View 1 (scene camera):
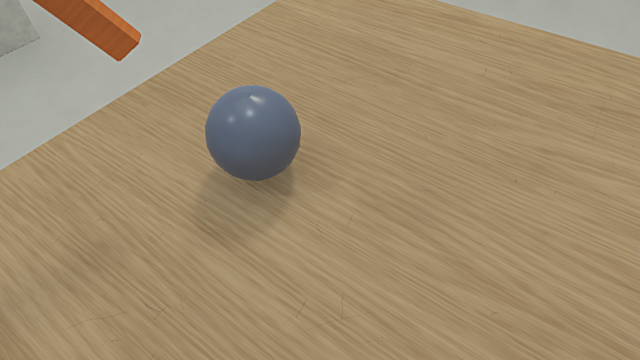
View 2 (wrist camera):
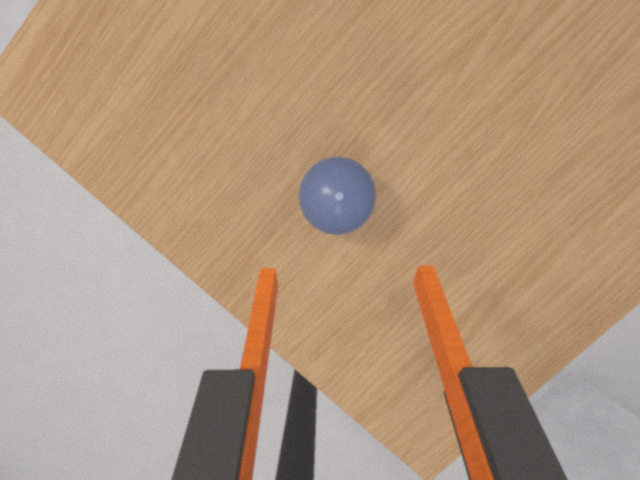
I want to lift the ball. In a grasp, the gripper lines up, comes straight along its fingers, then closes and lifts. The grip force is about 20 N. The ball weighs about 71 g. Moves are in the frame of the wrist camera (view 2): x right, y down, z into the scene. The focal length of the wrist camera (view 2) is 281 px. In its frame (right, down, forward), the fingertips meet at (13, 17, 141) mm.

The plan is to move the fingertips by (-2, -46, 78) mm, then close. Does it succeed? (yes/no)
yes
